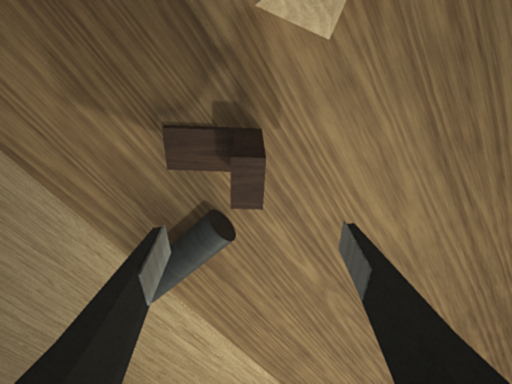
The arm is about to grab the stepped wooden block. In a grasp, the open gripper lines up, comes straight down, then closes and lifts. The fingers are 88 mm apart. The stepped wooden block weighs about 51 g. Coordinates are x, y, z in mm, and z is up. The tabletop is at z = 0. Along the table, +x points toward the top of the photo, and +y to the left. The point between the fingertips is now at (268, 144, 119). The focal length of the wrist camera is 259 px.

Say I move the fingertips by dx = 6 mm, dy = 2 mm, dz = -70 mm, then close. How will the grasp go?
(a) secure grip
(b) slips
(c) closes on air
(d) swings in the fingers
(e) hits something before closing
a

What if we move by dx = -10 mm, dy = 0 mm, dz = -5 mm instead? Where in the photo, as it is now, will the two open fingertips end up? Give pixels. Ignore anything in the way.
(173, 247) and (334, 244)

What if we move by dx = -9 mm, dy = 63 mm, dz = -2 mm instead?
(52, 251) and (218, 248)

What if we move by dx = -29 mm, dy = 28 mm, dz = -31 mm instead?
(145, 245) and (277, 242)

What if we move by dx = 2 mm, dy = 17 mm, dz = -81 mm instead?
(174, 172) and (287, 170)

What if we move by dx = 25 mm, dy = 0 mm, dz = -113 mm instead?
(201, 132) and (304, 130)

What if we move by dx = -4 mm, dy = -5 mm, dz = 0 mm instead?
(179, 245) and (349, 241)

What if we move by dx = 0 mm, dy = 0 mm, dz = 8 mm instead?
(163, 249) and (345, 245)

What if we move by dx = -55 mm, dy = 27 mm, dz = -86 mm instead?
(175, 228) and (272, 226)
